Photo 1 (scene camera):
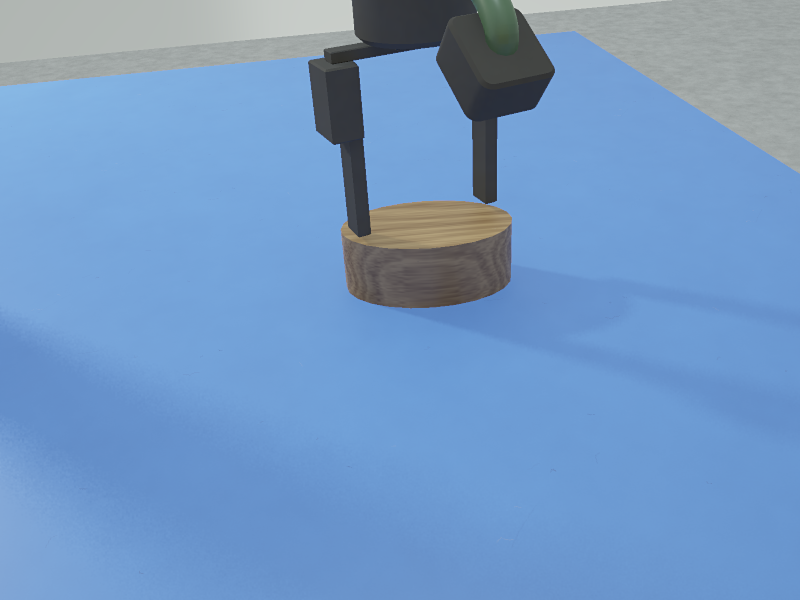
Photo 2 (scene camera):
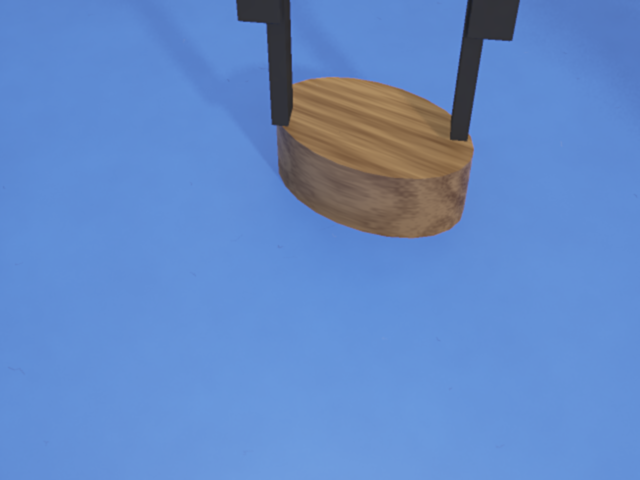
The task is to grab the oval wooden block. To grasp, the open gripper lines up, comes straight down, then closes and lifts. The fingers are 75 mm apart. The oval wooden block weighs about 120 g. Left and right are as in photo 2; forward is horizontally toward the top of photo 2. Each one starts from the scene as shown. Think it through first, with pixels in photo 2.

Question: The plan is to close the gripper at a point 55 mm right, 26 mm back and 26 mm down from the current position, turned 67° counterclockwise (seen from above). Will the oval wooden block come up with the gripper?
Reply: Open fingertips: (454, 253) and (517, 156)
Their height above the table: 17 mm
Way in: clear.
Between the pads: nothing. They close 4 mm to the side of it.
Answer: No

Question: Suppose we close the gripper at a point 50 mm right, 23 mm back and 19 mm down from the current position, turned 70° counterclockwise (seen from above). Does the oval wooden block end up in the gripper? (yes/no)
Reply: Open fingertips: (446, 239) and (503, 140)
Their height above the table: 24 mm
Way in: clear.
The fingers overlap it by 15 mm from their tips.
They only catch its edge, so the first finger pushes it aside.
Answer: no

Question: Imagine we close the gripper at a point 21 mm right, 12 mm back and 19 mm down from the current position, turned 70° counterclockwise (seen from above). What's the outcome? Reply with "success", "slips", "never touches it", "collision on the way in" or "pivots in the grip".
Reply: Open fingertips: (380, 221) and (442, 126)
Their height above the table: 24 mm
Way in: clear.
The fingers overlap it by 15 mm from their tips.
Width at the pads: 59 mm
Once gripped, the pads press on it about 15° from head-on.
Weight: about 120 g
Center of mass: (370, 155), 25 mm horizontally from the middle of where it's gripped
The pads can hold that.
Answer: success

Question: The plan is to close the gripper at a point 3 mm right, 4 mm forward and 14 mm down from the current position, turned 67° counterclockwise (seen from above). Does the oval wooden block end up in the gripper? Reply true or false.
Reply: Open fingertips: (335, 188) and (408, 100)
Their height above the table: 28 mm
Way in: clear.
The fingers overlap it by 11 mm from their tips.
Width at the pads: 63 mm
Once gripped, the pads press on it head-on.
Weight: about 120 g
Center of mass: (370, 155), 1 mm horizontally from the middle of where it's gripped
The pads can hold that.
Answer: true

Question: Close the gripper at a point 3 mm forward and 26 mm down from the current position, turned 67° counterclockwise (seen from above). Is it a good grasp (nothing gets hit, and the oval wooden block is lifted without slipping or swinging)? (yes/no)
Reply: Open fingertips: (329, 208) and (401, 119)
Their height above the table: 16 mm
Way in: clear.
The fingers overlap it by 23 mm from their tips.
Width at the pads: 63 mm
Once gripped, the pads press on it head-on.
Weight: about 120 g
Center of mass: (370, 155), 1 mm horizontally from the middle of where it's gripped
The pads can hold that.
Answer: yes

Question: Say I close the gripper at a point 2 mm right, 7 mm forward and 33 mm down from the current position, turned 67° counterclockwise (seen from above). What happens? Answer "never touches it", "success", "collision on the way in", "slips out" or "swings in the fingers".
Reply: Open fingertips: (333, 212) and (403, 124)
Their height above the table: 10 mm
Way in: clear.
The fingers overlap it by 29 mm from their tips.
Width at the pads: 63 mm
Once gripped, the pads press on it head-on.
Weight: about 120 g
Center of mass: (370, 155), 1 mm horizontally from the middle of where it's gripped
The pads can hold that.
Answer: success

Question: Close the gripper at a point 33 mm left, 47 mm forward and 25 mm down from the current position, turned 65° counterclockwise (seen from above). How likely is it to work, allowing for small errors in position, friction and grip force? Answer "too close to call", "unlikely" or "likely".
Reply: Open fingertips: (260, 143) and (338, 68)
Their height above the table: 18 mm
Way in: clear.
The fingers overlap it by 21 mm from their tips.
They only catch its edge, so the first finger pushes it aside.
Answer: unlikely

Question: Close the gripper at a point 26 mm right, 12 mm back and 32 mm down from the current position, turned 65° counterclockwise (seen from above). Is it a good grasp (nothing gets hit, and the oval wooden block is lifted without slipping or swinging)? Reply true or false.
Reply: Open fingertips: (384, 238) and (456, 148)
Their height above the table: 10 mm
Way in: clear.
The fingers overlap it by 29 mm from their tips.
Width at the pads: 56 mm
Once gripped, the pads press on it about 15° from head-on.
Weight: about 120 g
Center of mass: (370, 155), 30 mm horizontally from the middle of where it's gripped
The pads can hold that.
Answer: true
